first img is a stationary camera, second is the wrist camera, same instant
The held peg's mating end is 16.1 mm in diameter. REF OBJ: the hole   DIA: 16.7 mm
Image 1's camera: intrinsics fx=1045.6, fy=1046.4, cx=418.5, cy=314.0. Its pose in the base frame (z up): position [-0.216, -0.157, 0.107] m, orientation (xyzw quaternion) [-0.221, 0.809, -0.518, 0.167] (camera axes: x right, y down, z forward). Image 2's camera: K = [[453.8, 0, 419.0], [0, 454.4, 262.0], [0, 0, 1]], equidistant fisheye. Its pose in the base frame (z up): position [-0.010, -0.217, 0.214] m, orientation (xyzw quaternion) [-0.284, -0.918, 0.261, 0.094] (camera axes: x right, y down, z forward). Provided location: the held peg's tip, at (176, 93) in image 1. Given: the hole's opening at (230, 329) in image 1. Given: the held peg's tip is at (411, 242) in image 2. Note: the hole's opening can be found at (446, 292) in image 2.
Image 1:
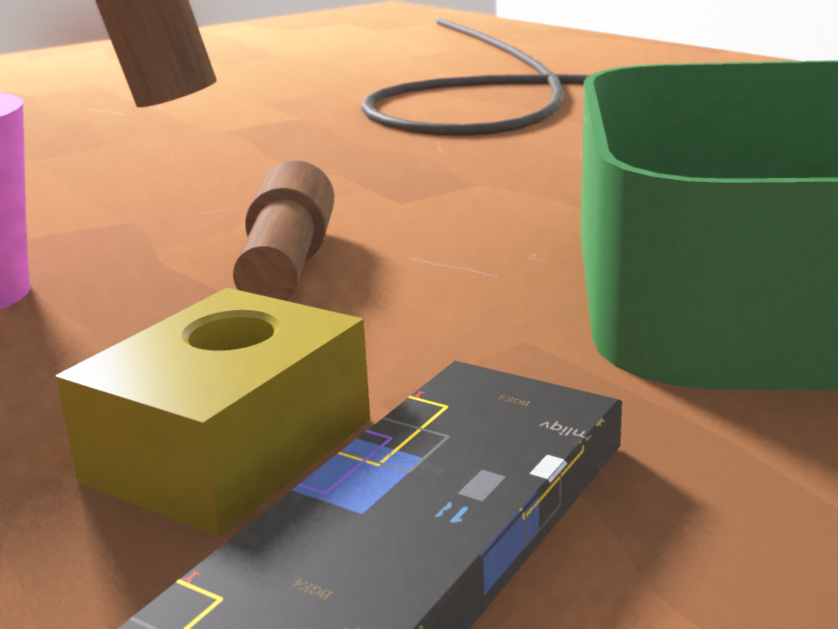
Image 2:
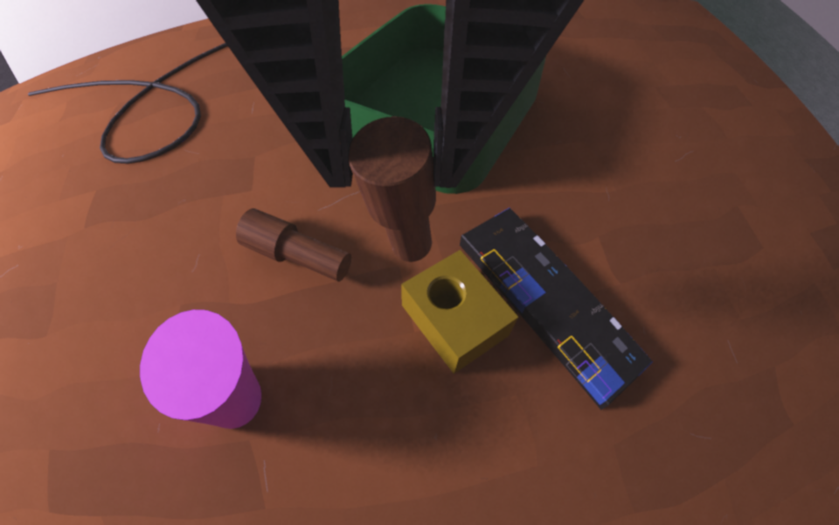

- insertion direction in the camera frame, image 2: [-0.02, 0.53, 0.85]
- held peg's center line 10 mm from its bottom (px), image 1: (157, 41)
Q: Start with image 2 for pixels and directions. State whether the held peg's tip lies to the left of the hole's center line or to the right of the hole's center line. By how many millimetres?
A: left, 16.9 mm
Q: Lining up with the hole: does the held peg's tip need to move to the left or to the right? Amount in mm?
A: right, 16.9 mm
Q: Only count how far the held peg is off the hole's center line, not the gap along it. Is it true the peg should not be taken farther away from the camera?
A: No
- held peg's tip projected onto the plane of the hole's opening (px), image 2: (410, 294)
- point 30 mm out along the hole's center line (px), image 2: (451, 258)
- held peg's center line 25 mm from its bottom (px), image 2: (405, 214)
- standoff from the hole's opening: 43.2 mm
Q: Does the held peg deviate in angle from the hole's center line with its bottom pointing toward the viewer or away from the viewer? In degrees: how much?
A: away, 12 deg
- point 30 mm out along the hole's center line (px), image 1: (211, 180)
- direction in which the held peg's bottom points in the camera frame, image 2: [0.08, 0.34, 0.94]
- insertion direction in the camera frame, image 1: [0.04, 0.91, 0.41]
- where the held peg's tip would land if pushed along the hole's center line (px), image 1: (205, 300)
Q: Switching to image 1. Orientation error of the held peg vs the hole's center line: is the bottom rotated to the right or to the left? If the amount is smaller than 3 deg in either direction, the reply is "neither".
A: right
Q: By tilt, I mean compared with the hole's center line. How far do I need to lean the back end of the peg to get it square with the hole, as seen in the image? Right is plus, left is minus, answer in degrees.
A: 13°
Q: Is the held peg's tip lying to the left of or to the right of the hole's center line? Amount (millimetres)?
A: left, 4.3 mm
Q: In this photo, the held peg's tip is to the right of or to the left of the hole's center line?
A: left
